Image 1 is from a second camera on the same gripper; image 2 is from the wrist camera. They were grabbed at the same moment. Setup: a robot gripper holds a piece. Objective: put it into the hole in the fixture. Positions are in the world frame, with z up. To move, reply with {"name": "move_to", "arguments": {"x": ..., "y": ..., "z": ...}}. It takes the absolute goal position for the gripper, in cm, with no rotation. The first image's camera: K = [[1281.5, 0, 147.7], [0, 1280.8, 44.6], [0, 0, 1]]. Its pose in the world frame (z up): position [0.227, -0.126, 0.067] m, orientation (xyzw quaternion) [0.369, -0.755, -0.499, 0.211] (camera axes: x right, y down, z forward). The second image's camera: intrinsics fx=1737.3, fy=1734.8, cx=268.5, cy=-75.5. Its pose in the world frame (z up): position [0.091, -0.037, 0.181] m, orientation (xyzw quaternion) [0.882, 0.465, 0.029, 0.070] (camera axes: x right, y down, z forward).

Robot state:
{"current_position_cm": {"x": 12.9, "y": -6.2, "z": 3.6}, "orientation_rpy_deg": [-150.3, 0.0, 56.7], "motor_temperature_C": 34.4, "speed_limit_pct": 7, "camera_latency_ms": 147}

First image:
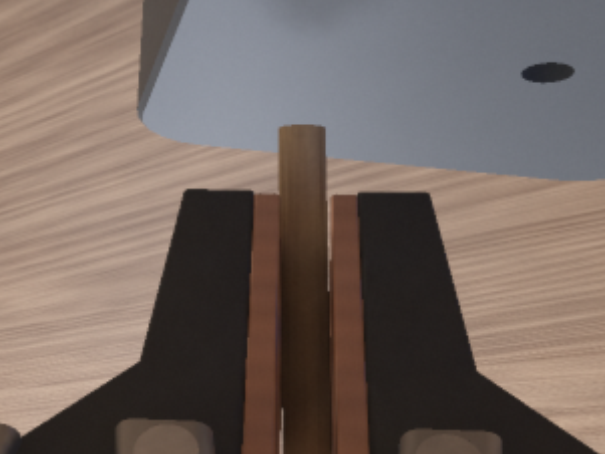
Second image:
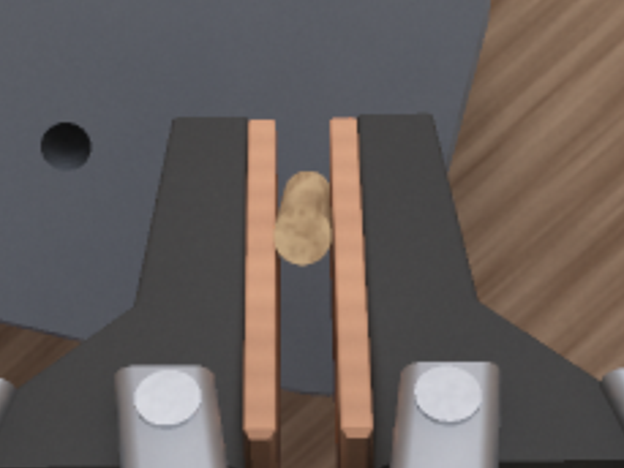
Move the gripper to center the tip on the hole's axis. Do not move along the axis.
{"name": "move_to", "arguments": {"x": 11.4, "y": -8.0, "z": 3.6}}
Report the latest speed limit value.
7%
